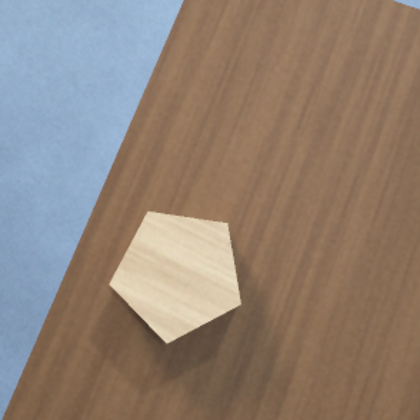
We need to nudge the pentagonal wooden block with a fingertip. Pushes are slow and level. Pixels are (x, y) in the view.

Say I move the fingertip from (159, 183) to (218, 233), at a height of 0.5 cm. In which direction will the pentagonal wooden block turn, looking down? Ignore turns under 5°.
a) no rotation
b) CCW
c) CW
c
